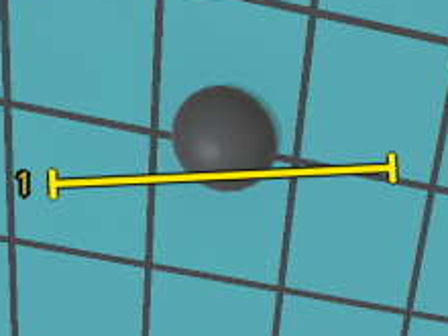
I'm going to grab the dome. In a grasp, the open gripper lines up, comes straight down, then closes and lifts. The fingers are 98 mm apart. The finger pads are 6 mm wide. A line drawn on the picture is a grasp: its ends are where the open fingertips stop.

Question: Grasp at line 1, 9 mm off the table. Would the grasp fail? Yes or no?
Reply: Yes
